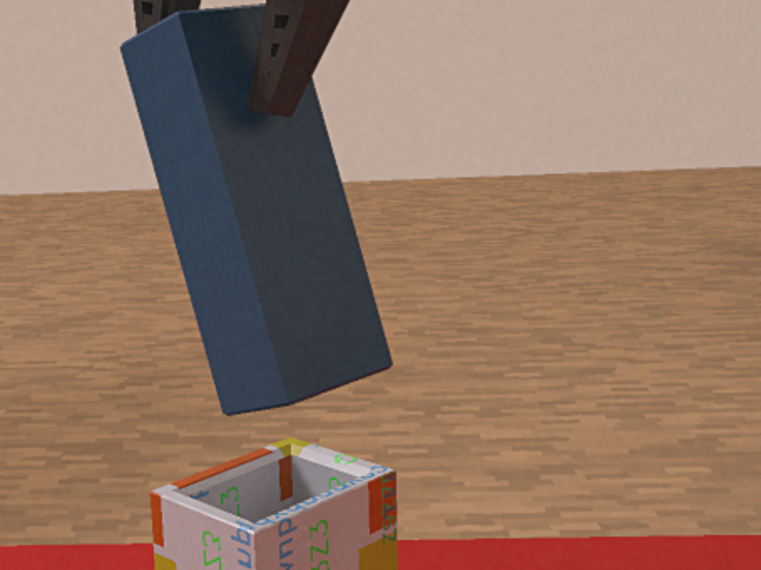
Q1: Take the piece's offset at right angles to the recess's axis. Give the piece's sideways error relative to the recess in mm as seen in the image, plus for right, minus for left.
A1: +9 mm
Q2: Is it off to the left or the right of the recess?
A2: right
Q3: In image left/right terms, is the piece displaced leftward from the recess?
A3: No
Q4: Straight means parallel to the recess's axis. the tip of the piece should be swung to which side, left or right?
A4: left
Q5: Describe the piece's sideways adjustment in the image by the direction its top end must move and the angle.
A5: Right, 14°
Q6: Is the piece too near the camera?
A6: Yes
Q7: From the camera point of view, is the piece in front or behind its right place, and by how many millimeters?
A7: In front, 8 mm
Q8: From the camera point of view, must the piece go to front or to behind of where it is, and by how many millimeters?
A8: To behind, 8 mm
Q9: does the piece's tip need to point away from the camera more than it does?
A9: yes
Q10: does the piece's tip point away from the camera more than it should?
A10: no
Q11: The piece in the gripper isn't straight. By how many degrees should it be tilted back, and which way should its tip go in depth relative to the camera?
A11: 14°, tip away from the camera
